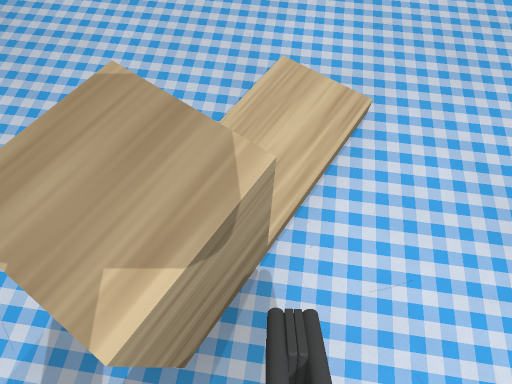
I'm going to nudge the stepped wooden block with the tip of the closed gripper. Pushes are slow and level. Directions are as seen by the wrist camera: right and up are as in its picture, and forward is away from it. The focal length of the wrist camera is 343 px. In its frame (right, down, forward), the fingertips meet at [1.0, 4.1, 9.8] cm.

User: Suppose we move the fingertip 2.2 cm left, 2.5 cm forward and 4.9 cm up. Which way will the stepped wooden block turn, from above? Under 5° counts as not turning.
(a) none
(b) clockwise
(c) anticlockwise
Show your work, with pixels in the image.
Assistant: The push goes from [290, 334] to [223, 169].
In the image, it goes mostly up.
The center of mass is at [185, 211]. Projected to the push's height, it's at [183, 207].
The push's line passes right of the center of mass.
Pushing up, right of the center of mass, turns it counterclockwise.
Answer: c

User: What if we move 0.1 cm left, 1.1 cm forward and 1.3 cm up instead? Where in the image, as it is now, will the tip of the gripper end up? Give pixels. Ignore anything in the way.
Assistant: [284, 281]

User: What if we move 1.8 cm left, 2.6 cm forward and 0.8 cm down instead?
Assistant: [233, 327]

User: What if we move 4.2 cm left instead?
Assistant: [143, 334]

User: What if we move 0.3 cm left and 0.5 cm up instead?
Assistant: [281, 316]

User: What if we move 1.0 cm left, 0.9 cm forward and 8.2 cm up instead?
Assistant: [257, 60]

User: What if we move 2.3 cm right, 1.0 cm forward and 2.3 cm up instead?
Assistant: [360, 248]
